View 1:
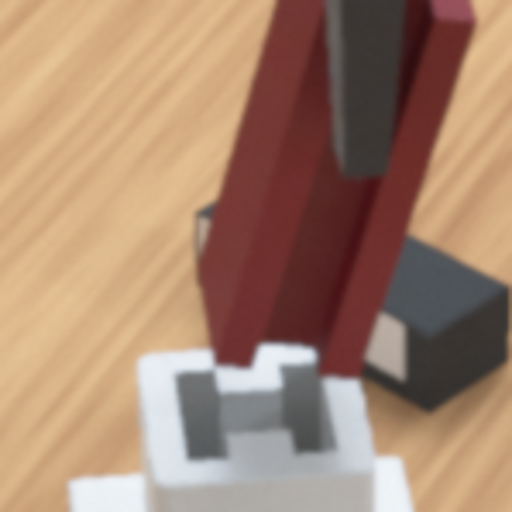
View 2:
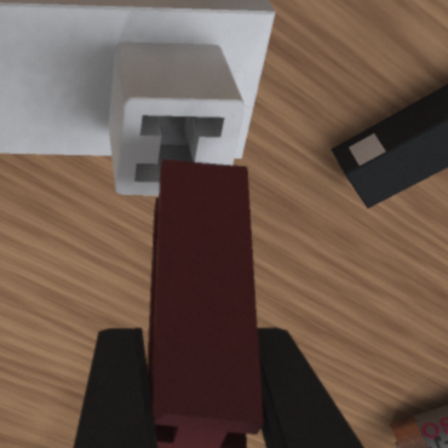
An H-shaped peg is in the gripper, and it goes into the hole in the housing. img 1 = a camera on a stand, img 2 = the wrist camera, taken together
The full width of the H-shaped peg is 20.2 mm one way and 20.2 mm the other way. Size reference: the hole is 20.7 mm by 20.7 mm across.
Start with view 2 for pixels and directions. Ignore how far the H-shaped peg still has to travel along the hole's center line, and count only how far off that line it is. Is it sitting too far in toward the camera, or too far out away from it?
Too far out away from it
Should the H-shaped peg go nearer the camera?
Yes
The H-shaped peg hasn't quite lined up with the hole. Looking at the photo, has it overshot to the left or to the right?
It has overshot to the right.
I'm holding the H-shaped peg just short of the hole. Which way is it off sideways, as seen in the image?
Right.
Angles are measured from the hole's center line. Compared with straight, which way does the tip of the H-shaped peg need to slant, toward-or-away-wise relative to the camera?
Away from the camera
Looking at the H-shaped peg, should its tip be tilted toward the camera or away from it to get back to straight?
away
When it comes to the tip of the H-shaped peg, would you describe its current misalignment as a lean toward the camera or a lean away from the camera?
Toward
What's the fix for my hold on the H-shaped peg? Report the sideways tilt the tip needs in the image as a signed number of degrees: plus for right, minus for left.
-11°
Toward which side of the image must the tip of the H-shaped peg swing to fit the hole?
Left
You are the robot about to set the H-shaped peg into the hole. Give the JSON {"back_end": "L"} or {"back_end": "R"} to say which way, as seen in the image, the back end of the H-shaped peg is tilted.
{"back_end": "L"}
